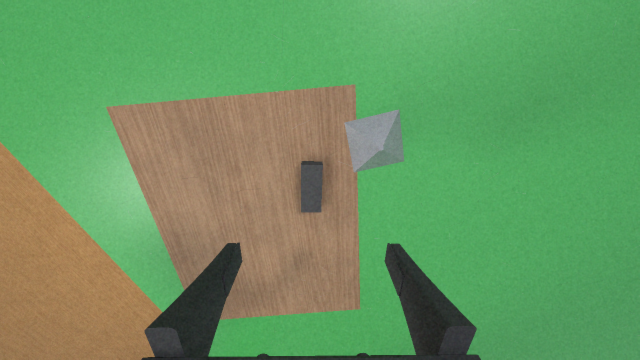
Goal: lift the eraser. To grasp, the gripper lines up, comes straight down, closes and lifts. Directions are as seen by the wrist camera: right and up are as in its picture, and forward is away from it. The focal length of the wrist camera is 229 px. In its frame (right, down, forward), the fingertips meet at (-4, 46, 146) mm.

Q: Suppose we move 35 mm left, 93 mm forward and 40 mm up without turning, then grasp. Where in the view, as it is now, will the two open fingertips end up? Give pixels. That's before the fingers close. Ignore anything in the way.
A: (238, 185) and (326, 186)

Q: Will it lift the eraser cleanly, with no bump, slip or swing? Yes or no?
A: Yes
